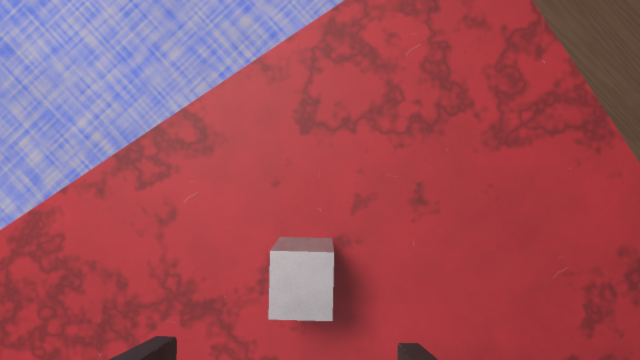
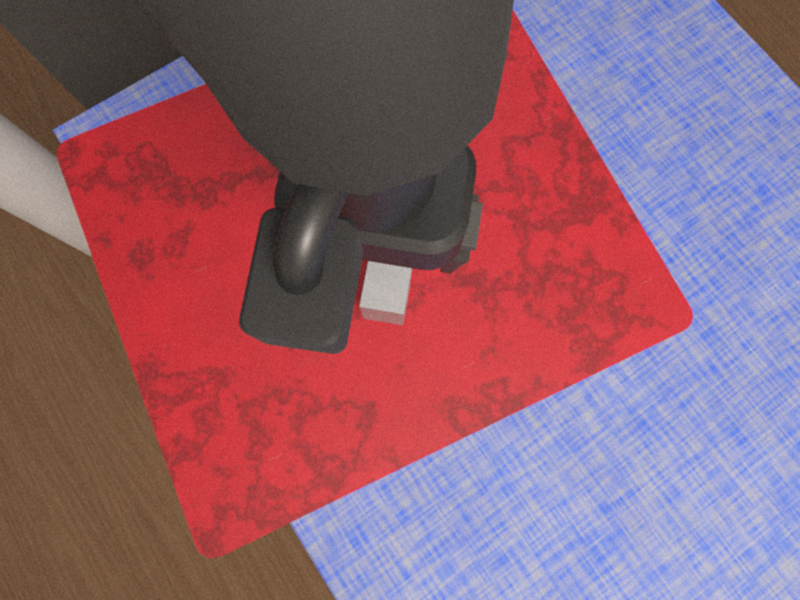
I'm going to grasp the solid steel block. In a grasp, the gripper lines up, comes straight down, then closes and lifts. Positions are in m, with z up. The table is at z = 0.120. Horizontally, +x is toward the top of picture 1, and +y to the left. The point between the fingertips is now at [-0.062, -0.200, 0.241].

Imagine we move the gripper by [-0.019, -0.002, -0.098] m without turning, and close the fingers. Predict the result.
It's held firmly, and lifts cleanly.

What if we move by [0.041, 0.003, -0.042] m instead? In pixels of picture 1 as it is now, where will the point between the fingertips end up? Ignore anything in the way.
[288, 209]

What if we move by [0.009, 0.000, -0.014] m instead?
[290, 309]

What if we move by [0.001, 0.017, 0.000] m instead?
[233, 351]

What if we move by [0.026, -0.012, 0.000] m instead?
[324, 271]

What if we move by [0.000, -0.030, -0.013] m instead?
[379, 338]

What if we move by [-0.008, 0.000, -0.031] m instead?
[294, 340]

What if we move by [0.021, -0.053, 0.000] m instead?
[460, 286]
